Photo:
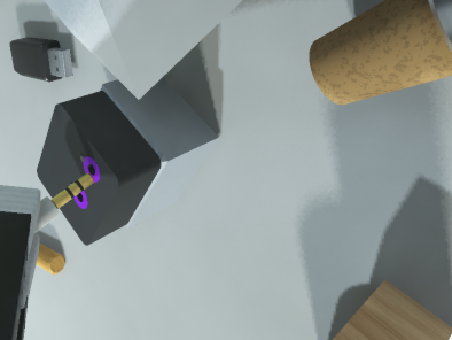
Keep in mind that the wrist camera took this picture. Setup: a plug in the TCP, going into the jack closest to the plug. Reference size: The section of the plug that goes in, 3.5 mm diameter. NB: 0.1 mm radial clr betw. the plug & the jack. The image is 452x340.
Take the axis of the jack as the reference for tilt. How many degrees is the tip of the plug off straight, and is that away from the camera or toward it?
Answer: 18°, toward the camera

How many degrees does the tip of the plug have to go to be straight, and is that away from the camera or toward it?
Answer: 18°, away from the camera

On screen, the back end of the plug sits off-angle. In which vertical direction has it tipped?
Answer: Down

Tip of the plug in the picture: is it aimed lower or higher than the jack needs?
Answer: higher

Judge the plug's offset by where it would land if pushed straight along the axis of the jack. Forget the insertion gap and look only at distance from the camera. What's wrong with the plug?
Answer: Too close to the camera.

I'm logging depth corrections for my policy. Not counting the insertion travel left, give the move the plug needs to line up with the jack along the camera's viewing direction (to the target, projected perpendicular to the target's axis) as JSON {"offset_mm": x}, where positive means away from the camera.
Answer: {"offset_mm": 1}
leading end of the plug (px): [91, 176]
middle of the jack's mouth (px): [91, 169]
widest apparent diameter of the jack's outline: 12 px
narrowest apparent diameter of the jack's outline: 6 px
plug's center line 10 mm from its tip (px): [64, 196]
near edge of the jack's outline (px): [94, 168]
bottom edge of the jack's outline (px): [94, 175]
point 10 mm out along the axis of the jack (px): [64, 181]
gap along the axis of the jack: 2 mm
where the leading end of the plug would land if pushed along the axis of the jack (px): [96, 174]
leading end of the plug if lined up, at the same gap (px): [87, 171]
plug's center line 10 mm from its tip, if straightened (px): [63, 188]
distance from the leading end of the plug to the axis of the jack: 2 mm
